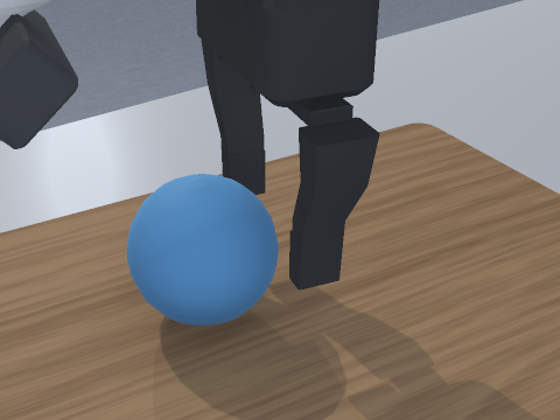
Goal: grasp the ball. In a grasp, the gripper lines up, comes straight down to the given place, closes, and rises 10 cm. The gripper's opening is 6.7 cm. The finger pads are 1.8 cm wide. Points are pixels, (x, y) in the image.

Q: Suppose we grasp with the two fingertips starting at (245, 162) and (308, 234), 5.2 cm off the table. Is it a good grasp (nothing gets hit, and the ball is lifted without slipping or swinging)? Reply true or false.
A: false
